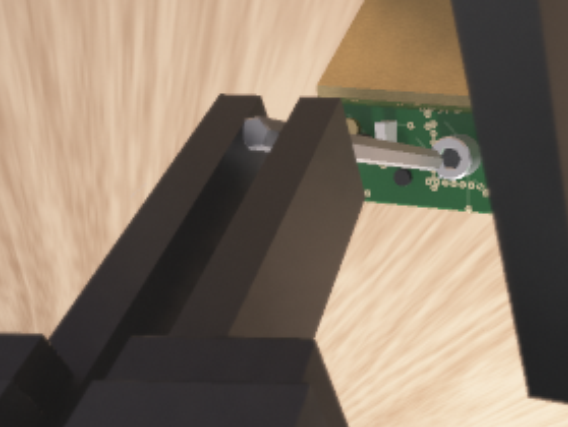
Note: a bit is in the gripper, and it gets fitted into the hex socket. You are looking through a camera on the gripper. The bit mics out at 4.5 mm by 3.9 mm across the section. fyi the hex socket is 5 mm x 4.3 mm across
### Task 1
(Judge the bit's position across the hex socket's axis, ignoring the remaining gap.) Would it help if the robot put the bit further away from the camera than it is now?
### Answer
Yes
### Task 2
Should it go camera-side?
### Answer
No.
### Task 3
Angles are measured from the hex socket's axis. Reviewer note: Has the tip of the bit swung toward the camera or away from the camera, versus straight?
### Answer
The tip has swung 6° away from the camera.
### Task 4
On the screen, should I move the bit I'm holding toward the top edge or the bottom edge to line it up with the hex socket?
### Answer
bottom
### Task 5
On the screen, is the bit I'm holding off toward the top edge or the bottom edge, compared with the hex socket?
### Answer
top
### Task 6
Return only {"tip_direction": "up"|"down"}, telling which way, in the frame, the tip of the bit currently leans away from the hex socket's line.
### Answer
{"tip_direction": "down"}
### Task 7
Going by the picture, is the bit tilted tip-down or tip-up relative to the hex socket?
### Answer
tip-down
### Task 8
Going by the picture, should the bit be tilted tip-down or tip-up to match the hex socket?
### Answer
tip-up
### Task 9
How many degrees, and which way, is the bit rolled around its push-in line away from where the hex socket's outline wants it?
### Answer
13° counterclockwise.
